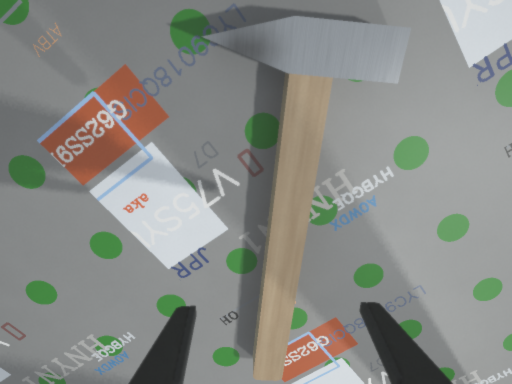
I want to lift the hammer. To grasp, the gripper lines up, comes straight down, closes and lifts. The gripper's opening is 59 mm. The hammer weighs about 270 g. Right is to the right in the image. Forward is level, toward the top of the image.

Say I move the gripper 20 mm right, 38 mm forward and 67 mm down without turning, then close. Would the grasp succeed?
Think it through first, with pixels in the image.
Open fingertips: [249, 154] and [365, 152]
Their height above the table: 8 mm
Way in: clear.
The fingers overlap it by 9 mm from their tips.
Width at the pads: 19 mm
Once gripped, the pads press on it head-on.
Weight: about 270 g
Center of mass: [313, 82], 35 mm horizontally from the middle of where it's gripped
The pads can hold that.
Answer: Yes.
